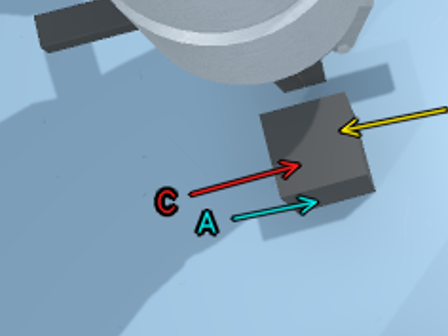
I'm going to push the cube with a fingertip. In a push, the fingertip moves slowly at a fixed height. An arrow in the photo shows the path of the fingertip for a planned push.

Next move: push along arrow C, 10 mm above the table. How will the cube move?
It slides along with almost no turn.

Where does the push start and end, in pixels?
From [191, 194] to [297, 165]
